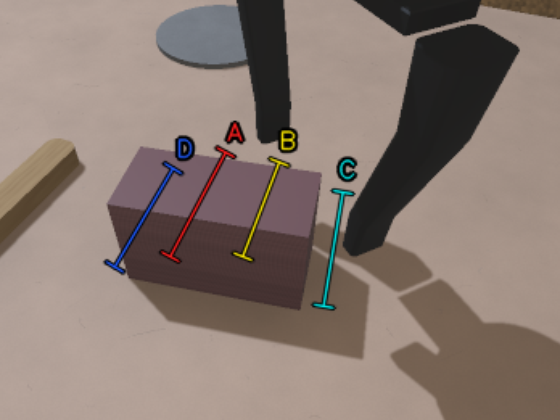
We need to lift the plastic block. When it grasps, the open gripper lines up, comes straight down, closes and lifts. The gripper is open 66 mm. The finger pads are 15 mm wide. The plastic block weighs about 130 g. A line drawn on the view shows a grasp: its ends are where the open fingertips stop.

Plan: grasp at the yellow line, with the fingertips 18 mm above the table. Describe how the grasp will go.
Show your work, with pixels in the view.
Open fingertips: [242, 256] and [279, 162]
Way in: a finger hits the plastic block at [258, 213].
Answer: A finger hits the plastic block on the way in.
